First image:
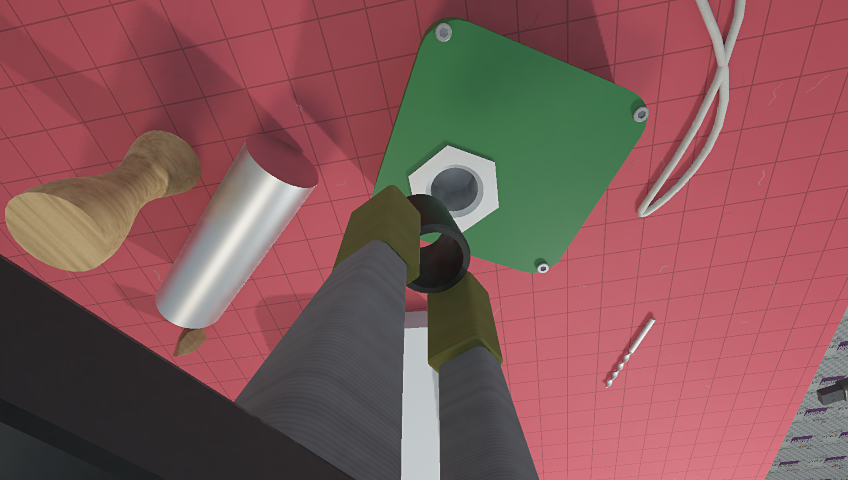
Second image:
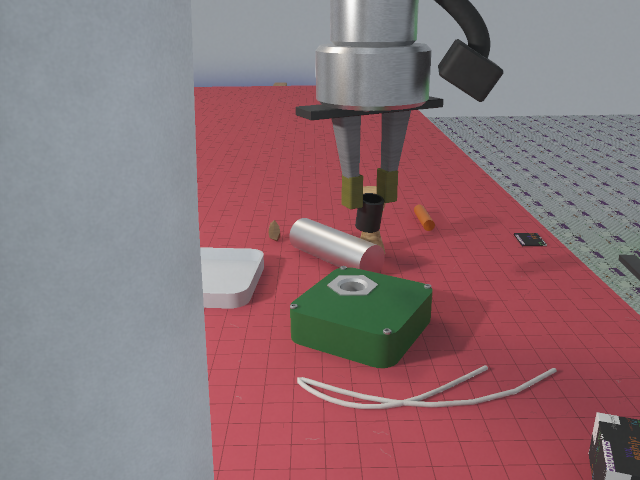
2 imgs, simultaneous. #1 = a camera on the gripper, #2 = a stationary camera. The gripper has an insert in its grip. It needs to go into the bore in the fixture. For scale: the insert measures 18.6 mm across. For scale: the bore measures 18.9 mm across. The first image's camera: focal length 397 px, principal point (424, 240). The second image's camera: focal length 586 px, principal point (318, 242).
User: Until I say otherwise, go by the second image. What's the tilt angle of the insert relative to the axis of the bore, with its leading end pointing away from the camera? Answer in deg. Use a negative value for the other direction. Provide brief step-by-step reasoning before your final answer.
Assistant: If it were straight, the insert would be seen about 70° from end-on
It's seen about 61° from end-on
Its back end leans 70 - 61 = 9° closer to the camera, so its leading end points farther from the camera
Final answer: 9
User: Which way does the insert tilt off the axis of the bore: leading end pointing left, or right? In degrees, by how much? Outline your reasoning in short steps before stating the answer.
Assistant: Leading end at (367, 226)
20 mm back along its center line: (371, 202)
If it were straight, that would be at (368, 200)
The difference has a component of 3.0 px right
At about 1.38 px/mm, that's 3.0 / 1.38 = 2.2 mm
Its back end leans asin(2.2 / 20) = 6° that way, so its leading end points left
Final answer: Left, 6 degrees
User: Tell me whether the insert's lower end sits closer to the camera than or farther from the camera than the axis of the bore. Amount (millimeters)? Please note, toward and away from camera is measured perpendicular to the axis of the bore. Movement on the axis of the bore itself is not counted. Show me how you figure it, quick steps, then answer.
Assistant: The second image: leading end at (367, 226), bore at (352, 284)
The first image: leading end at (419, 224), bore at (454, 192)
Let g be the gap along the axis, d the offset away from the second image's camera, and s the offset to the right in the second image
s ≈ 10.4 mm
In the second image it looks 43.4 mm out along the axis: 0.9 g + 0.43 d - 0.01 s = 43.4
In the first image it looks -11.5 mm across the axis (right is positive): -1.0 d + 0.08 s = -11.5
Solving: g = 42.4 mm, d = 12.3 mm
Final answer: Farther, 12.3 mm
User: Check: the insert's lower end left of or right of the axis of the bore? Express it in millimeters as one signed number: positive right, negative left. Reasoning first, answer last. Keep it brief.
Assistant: Leading end at (367, 226), bore at (352, 284)
Gap along the axis ≈ 42.2 mm
Pushed straight in, it lands at (366, 277)
Its miss has a component of 13.7 px right
Scale that way ≈ 1.31 px/mm
Offset = 13.7 / 1.31 = 10.5 mm
Final answer: 10.5
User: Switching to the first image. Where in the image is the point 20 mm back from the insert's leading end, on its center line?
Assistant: (430, 254)
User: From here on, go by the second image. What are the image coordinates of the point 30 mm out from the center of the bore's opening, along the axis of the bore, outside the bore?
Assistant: (353, 247)
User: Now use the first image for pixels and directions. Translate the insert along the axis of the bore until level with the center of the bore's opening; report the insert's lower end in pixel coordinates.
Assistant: (420, 170)
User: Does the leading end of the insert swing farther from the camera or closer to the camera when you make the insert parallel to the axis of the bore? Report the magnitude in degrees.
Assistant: Closer, 7 degrees
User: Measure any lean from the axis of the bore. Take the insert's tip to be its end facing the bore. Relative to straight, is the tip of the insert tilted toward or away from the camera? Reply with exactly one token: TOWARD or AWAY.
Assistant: AWAY
